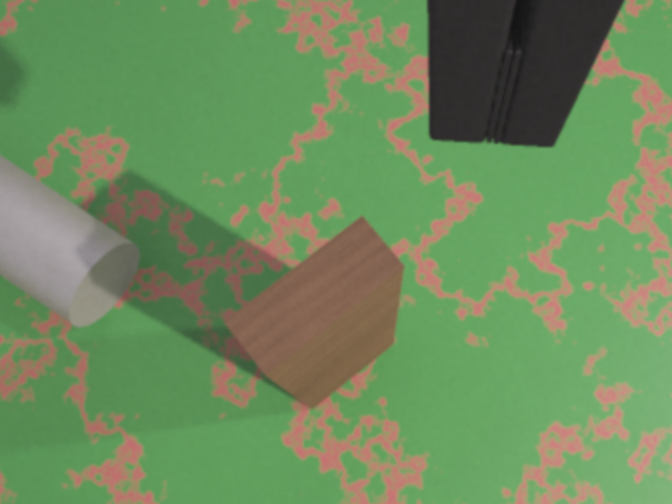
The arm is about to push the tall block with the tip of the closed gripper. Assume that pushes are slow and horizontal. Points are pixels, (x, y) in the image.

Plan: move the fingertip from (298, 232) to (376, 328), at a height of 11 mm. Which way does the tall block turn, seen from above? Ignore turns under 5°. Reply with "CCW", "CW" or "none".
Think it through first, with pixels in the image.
In the image, it goes mostly down.
The center of mass is at (331, 336). Projected to the push's height, it's at (339, 357).
The push's line passes right of the center of mass.
Pushing down, right of the center of mass, turns it clockwise.
Answer: CW
